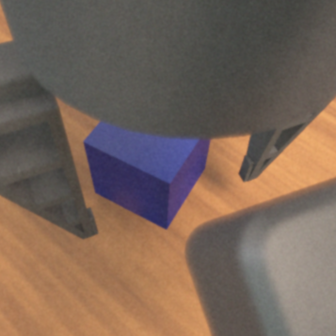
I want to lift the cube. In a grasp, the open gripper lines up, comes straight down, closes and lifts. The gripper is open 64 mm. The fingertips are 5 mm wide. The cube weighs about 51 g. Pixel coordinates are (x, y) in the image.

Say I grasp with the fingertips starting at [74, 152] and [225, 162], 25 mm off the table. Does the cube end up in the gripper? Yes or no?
Yes
